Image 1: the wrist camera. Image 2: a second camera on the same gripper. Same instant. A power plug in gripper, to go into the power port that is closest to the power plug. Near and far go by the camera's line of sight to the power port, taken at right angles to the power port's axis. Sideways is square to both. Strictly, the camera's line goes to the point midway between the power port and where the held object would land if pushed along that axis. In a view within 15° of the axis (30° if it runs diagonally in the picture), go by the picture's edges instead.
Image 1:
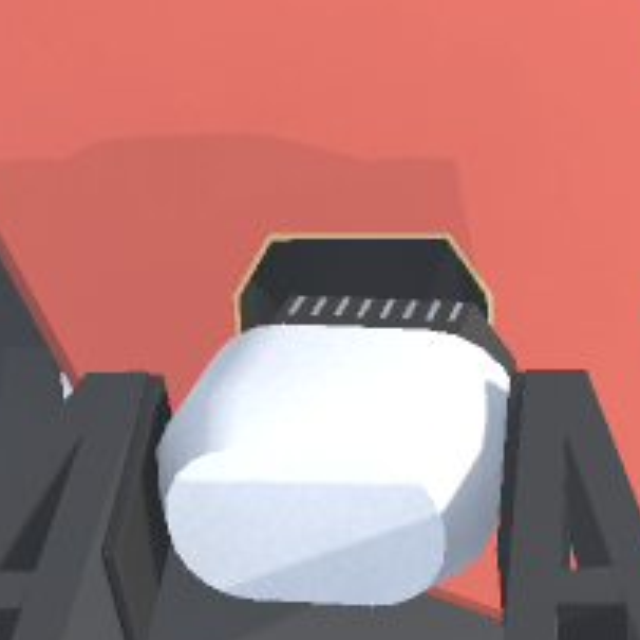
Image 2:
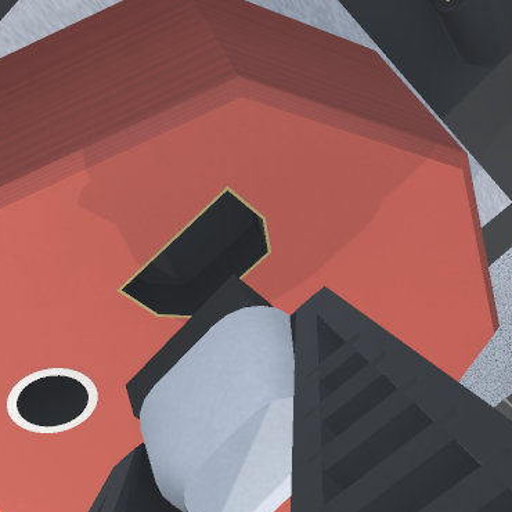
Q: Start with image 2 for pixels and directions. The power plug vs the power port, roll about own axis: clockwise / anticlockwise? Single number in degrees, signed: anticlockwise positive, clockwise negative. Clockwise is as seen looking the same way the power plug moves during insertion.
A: 0

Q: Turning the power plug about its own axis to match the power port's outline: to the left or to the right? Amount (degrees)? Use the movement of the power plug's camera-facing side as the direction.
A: 0 degrees

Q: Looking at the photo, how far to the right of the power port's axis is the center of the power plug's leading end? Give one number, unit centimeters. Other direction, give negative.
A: -0.39

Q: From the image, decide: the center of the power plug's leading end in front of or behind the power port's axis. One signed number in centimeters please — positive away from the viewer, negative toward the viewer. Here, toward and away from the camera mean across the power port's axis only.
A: 0.23

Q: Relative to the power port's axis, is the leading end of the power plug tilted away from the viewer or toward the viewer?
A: Away

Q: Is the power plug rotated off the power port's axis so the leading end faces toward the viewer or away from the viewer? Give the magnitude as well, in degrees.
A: Away, 10 degrees
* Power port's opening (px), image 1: (363, 311)
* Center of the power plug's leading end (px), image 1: (388, 368)
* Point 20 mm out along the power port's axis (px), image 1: (333, 379)
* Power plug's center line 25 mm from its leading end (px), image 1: (313, 513)
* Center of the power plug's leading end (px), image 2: (210, 353)
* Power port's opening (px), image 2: (203, 263)
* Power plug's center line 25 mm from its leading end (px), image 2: (256, 455)
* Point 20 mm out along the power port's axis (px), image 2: (235, 344)
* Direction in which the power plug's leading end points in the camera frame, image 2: [-0.24, -0.49, 0.84]
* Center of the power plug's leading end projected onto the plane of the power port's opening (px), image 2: (184, 282)
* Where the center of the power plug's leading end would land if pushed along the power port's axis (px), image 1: (410, 308)

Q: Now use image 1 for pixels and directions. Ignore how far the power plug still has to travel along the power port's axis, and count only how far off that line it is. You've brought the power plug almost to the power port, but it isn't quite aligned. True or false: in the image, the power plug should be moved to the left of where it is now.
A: True

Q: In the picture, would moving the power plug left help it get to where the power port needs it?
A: Yes
